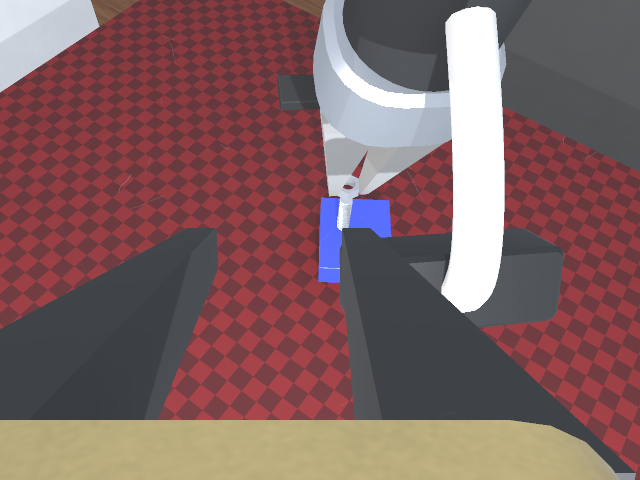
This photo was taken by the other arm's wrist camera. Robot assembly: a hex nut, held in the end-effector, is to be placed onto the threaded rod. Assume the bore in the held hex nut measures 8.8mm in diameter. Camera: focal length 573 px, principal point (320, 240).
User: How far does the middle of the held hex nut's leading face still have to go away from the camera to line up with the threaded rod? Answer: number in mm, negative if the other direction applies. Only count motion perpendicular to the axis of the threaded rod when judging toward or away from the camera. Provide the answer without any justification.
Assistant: 0.0
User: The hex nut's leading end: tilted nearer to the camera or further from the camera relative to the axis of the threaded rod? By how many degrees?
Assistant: 0°
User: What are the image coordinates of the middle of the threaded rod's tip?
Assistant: (346, 199)
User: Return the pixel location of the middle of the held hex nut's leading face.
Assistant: (347, 190)
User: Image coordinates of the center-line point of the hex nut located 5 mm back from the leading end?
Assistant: (347, 185)
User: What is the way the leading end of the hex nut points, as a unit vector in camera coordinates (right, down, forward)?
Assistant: [-0.04, 0.54, 0.84]
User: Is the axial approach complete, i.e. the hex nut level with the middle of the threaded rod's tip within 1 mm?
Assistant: no
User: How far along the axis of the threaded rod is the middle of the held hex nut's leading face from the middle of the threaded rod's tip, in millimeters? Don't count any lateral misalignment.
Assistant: 8.6 mm
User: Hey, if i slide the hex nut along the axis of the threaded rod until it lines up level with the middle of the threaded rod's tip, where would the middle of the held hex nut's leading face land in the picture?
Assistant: (345, 199)
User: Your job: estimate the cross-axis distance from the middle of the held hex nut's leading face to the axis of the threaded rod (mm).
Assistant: 0.2 mm
